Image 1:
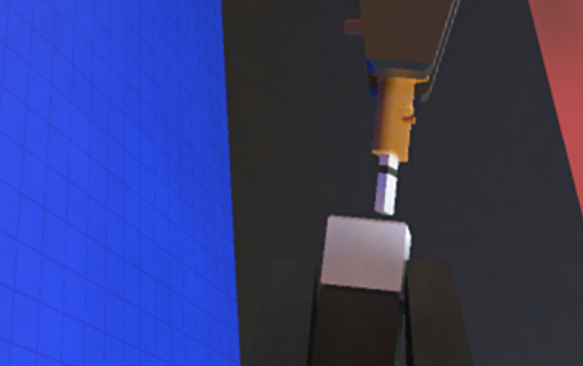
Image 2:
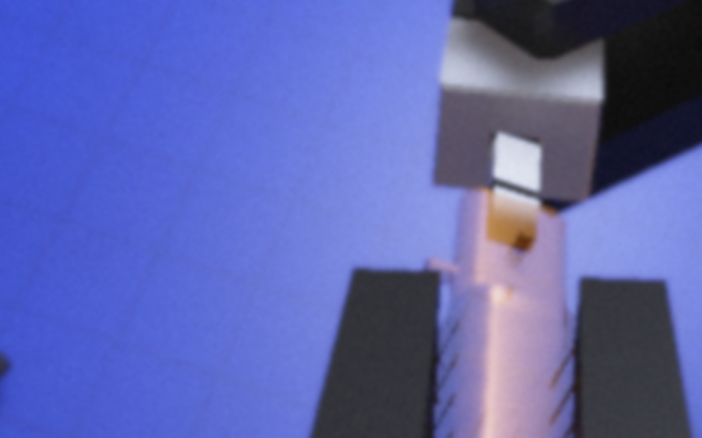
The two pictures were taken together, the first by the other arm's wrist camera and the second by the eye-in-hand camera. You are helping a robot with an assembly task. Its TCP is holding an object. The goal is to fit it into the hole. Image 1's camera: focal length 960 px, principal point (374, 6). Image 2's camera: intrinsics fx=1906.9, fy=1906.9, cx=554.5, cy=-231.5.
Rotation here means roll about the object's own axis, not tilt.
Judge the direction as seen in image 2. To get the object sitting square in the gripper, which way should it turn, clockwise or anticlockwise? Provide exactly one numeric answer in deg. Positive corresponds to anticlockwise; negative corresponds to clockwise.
20

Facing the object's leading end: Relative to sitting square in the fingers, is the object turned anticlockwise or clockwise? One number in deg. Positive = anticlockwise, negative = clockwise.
20

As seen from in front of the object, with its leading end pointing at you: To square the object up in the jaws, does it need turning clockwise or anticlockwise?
Clockwise
